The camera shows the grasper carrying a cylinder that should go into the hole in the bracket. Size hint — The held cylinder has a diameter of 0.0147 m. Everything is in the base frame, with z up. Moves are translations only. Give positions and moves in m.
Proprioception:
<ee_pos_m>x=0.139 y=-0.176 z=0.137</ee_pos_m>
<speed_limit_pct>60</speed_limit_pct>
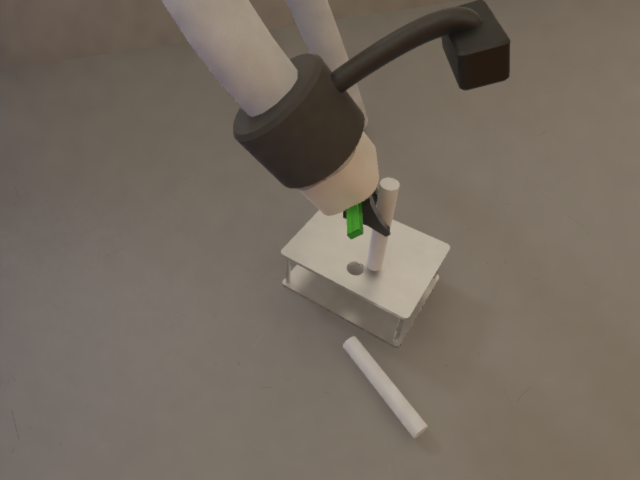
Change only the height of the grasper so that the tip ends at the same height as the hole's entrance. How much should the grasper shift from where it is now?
x=0.000 y=0.000 z=-0.005
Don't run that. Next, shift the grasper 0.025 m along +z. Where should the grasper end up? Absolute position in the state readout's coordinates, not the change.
x=0.139 y=-0.176 z=0.162
